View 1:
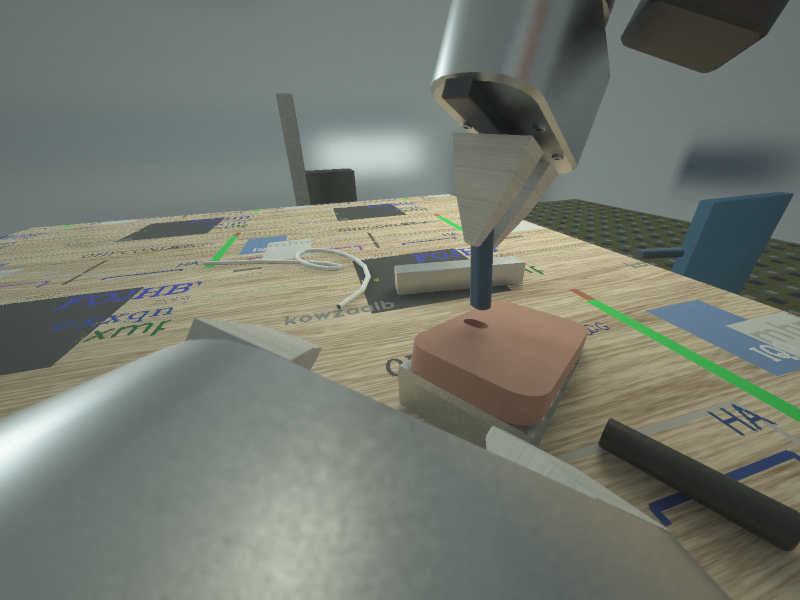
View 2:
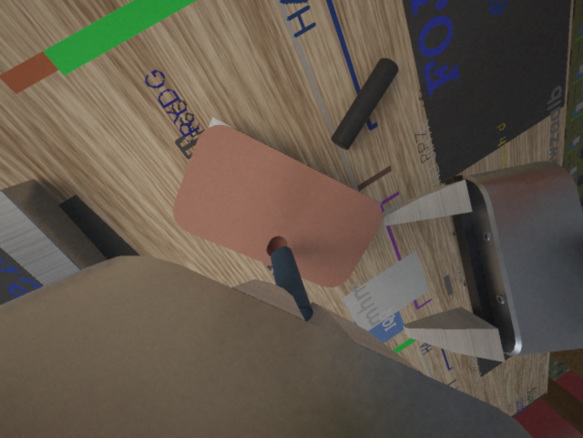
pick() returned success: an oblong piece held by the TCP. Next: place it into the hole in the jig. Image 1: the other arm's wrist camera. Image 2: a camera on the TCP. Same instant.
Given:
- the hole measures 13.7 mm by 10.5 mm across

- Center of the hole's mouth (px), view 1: [475, 323]
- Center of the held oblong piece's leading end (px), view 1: [480, 306]
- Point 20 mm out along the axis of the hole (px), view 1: [482, 288]
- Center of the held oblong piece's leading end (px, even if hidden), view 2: [281, 254]
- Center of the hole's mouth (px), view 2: [276, 247]
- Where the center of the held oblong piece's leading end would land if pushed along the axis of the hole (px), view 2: [280, 246]
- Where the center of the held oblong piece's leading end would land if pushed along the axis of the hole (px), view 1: [476, 324]
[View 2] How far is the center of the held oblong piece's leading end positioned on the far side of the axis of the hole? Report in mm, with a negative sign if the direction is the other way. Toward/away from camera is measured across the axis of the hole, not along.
-0.3
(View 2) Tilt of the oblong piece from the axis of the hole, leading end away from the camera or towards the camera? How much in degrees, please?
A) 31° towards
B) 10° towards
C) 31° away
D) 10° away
B
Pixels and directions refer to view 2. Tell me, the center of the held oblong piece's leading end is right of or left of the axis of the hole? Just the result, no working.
Right
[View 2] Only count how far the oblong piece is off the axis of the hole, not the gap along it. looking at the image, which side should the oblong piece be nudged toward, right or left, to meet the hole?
left
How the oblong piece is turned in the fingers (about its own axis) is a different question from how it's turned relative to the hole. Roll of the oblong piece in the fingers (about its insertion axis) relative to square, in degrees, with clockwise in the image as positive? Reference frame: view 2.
30°
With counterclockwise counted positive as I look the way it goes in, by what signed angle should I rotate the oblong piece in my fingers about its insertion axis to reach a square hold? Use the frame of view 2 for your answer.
30°
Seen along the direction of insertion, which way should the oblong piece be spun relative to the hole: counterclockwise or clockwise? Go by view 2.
It should be spun counterclockwise.
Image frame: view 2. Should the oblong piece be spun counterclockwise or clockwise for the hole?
Counterclockwise
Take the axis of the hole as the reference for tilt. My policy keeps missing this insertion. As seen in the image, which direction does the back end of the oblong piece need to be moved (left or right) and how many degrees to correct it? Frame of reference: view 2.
Left, 6 degrees
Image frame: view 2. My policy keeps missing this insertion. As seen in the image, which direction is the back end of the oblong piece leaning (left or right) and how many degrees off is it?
Right, 6 degrees
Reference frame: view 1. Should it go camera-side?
No.
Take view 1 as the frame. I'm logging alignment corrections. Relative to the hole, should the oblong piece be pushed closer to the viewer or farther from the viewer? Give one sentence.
It should be pushed farther from the viewer.
